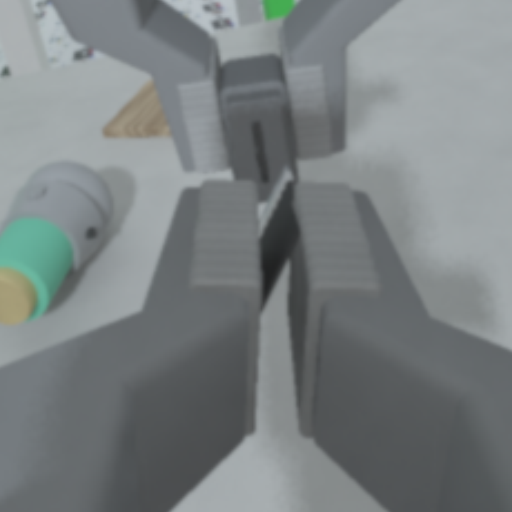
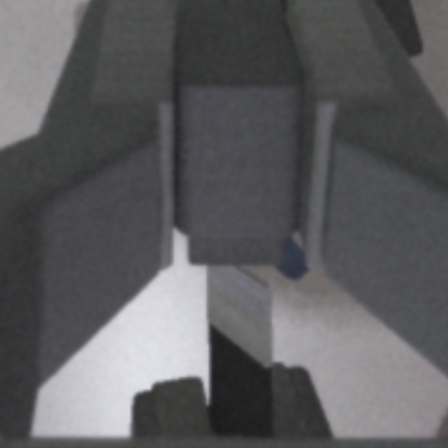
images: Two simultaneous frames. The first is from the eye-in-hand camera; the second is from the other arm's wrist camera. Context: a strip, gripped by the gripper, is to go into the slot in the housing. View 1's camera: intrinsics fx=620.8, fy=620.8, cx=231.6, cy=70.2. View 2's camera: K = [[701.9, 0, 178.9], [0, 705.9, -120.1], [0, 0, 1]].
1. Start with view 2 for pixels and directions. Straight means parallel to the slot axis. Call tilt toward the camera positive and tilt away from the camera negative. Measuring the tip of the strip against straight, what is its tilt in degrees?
-16°

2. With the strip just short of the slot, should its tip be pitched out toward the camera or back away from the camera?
Out toward the camera

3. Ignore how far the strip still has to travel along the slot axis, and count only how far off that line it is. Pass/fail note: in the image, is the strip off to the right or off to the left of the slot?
Off to the right

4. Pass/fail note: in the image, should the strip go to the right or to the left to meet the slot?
To the left

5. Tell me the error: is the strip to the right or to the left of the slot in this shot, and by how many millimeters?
To the right, 1.1 millimeters

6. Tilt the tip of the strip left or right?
Right

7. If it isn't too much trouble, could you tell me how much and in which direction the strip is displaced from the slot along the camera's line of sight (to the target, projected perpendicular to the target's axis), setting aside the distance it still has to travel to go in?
3.1 mm away from the camera

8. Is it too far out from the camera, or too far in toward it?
Too far out from the camera, 3.1 mm.
